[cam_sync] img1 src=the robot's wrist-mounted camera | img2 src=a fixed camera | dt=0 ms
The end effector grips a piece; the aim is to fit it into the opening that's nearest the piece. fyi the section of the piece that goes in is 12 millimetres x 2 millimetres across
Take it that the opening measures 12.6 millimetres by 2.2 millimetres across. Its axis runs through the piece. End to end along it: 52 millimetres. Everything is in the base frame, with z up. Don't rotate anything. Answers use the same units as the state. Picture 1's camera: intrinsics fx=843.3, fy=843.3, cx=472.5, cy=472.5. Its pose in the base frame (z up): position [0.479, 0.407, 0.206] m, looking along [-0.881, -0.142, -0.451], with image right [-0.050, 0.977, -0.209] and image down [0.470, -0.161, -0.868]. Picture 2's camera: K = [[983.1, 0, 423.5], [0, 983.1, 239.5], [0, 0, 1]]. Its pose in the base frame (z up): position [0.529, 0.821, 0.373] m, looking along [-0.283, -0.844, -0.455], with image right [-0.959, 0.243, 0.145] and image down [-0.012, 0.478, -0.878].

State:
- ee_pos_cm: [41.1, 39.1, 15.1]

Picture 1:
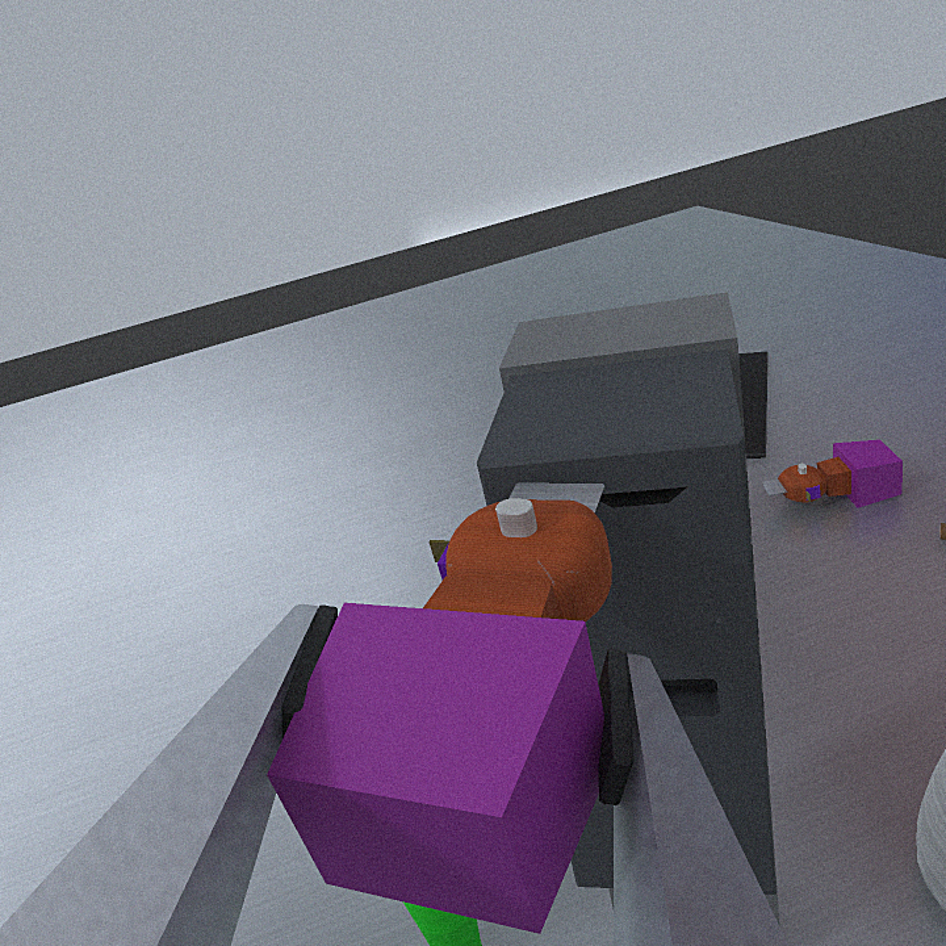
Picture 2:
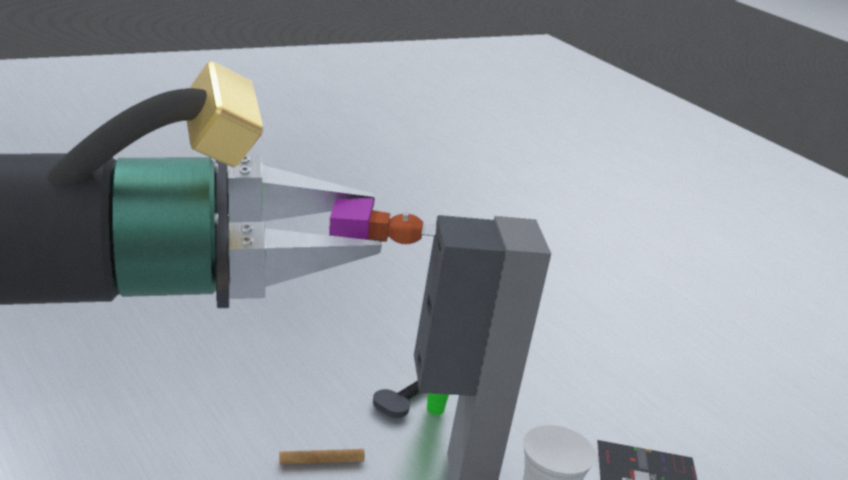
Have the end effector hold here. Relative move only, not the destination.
[0.0, 0.0, 0.0]
